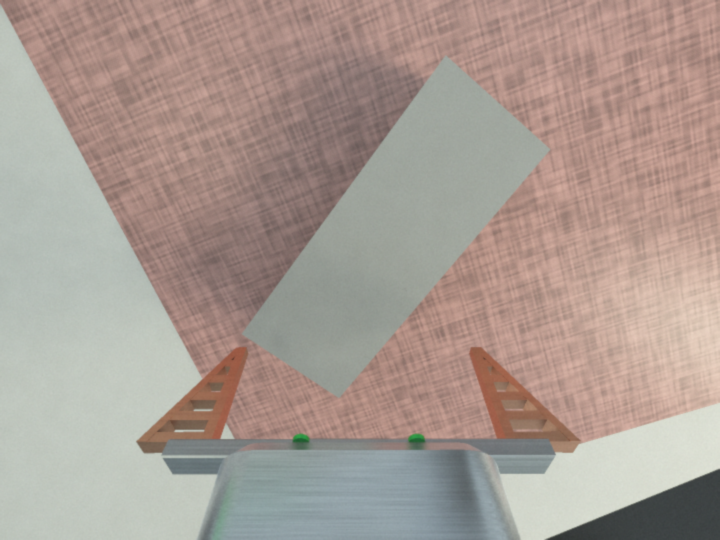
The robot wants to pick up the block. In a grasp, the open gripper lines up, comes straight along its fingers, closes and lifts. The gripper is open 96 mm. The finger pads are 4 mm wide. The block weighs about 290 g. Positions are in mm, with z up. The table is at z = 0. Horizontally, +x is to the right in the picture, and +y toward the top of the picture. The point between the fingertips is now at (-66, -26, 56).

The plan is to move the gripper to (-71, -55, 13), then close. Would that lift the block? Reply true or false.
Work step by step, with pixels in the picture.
Open fingertips: (266, 360) and (433, 360)
Their height above the table: 13 mm
Way in: clear.
The fingers overlap it by 23 mm from their tips.
They only catch its edge, so the first finger pushes it aside.
Answer: false

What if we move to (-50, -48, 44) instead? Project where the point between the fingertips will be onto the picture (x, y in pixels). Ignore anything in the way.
(391, 381)

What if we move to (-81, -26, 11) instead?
(331, 312)

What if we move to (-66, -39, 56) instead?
(358, 376)

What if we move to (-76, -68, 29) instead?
(339, 398)

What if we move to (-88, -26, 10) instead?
(318, 312)

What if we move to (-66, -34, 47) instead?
(357, 356)

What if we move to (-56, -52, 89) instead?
(385, 462)

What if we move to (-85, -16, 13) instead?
(323, 296)
